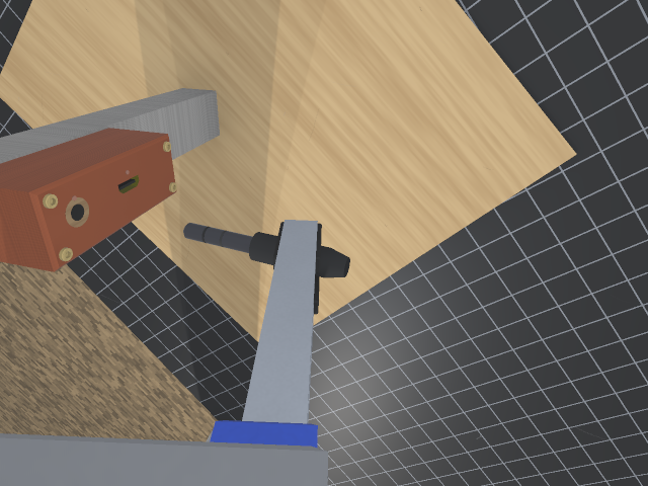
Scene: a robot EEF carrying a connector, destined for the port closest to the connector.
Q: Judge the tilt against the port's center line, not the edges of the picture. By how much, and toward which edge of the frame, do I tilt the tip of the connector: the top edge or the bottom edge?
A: 4° toward the bottom edge
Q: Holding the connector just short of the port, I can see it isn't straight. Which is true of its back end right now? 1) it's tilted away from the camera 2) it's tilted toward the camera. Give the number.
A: 2
